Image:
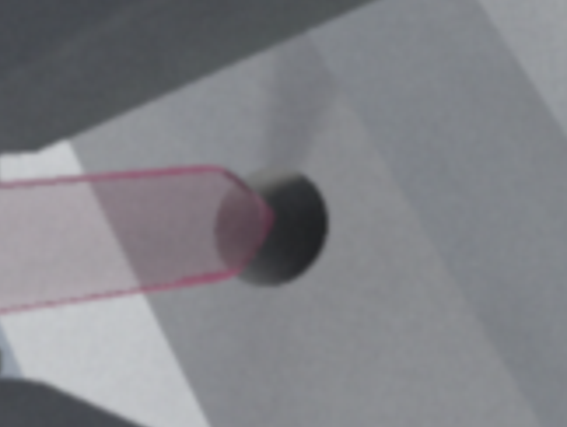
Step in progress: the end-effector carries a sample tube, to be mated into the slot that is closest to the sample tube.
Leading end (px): [260, 217]
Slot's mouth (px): [270, 226]
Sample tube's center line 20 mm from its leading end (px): [125, 233]
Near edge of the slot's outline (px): [326, 238]
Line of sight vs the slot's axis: 31 deg
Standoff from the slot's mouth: 0.14 cm
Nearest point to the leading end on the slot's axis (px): [261, 225]
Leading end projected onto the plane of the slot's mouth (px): [269, 219]

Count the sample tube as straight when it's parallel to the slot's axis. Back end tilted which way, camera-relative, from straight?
Toward the camera.

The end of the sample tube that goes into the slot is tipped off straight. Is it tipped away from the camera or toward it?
away

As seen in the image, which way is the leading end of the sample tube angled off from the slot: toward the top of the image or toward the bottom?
top

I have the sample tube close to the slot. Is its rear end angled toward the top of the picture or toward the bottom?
Bottom

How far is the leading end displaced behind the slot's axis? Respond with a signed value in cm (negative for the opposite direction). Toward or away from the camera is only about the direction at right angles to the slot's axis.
0.02
